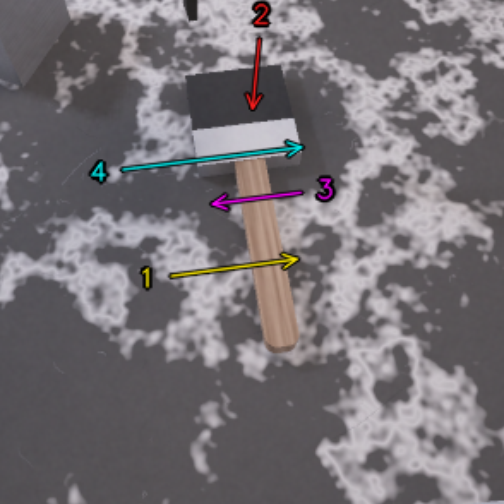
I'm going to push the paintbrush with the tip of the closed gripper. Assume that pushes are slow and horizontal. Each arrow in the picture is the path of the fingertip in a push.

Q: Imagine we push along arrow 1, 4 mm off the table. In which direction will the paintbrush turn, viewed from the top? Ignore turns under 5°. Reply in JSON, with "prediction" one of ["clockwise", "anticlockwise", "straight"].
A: {"prediction": "anticlockwise"}

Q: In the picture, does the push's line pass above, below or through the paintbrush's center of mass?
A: Below it

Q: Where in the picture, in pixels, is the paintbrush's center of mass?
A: (249, 162)

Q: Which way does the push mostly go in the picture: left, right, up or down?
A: right

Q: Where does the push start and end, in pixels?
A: From (171, 276) to (296, 259)
